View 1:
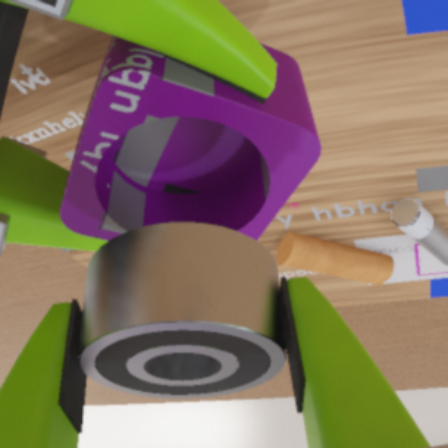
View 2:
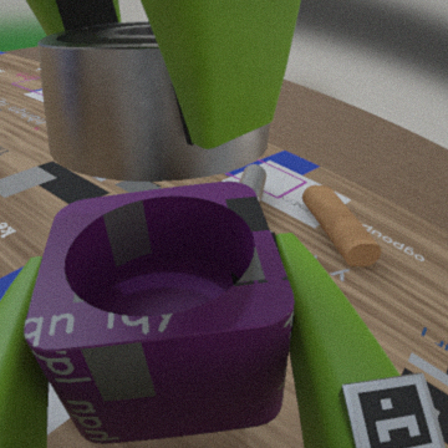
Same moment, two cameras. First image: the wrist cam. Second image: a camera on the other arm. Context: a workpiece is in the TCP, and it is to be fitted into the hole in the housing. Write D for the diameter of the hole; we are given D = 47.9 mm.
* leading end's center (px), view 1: (182, 280)
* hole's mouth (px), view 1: (182, 188)
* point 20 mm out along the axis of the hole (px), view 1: (180, 242)
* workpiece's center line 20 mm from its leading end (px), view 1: (182, 355)
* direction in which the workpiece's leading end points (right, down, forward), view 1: [-0.06, -0.92, 0.38]
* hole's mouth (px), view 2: (157, 246)
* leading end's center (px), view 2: (158, 134)
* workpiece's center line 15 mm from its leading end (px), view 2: (158, 67)
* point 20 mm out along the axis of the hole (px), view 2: (145, 175)
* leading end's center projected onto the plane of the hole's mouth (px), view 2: (172, 239)
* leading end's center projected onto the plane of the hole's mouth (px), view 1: (183, 199)
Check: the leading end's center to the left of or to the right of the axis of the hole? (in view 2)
right
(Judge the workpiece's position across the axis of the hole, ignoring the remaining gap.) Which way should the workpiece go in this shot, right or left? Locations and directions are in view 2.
It should go left.
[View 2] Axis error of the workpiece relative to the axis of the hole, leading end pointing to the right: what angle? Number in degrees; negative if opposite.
-6
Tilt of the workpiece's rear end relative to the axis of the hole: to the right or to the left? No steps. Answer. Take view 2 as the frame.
right
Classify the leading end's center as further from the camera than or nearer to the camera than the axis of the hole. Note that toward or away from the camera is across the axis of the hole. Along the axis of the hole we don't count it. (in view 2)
further
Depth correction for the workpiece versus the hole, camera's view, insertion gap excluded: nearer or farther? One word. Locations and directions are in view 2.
nearer
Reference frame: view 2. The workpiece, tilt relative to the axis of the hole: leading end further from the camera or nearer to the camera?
nearer
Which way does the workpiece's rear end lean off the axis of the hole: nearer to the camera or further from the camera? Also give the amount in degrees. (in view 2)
further, 2 deg
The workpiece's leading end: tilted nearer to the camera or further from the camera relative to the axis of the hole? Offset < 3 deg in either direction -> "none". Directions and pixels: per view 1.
nearer
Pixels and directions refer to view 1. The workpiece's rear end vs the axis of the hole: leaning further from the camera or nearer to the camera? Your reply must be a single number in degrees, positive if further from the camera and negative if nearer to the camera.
+7
